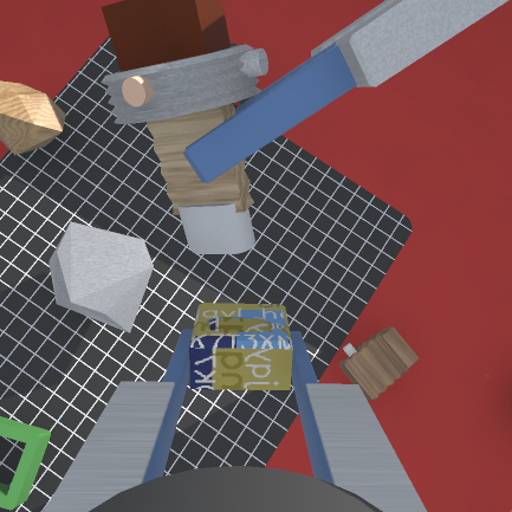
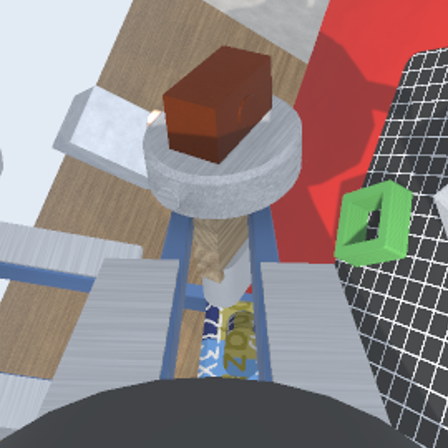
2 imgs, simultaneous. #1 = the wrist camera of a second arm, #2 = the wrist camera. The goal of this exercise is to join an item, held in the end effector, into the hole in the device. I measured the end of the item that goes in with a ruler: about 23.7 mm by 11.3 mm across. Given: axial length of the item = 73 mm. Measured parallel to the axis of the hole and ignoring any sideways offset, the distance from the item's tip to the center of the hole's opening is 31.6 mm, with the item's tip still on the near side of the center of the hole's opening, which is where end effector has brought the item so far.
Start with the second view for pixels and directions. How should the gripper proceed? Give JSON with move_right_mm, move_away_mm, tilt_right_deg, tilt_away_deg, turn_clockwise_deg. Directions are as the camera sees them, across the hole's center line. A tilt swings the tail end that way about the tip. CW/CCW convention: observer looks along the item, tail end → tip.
{"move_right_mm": 4.7, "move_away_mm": -5.8, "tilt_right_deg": 6, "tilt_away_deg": -13, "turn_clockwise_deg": -25}
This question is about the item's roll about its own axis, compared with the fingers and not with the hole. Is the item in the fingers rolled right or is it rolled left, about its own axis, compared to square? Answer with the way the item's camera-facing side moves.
Left
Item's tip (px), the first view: [222, 246]
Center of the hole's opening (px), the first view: [238, 324]
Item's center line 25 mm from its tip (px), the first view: [204, 173]
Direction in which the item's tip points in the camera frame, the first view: [0.19, 0.86, 0.48]
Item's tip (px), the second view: [233, 280]
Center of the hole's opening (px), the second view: [242, 343]
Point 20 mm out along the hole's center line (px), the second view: [245, 316]
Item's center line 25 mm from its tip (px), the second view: [229, 220]
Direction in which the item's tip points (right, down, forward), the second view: [0.04, 0.81, 0.58]
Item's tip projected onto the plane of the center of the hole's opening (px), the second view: [230, 326]
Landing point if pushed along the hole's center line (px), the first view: [222, 330]
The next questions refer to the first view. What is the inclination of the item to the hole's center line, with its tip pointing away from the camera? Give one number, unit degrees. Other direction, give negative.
5
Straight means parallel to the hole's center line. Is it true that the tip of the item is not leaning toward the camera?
Yes
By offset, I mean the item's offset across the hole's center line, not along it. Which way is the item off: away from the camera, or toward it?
toward
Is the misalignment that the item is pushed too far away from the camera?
No
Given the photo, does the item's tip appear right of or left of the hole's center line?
Left
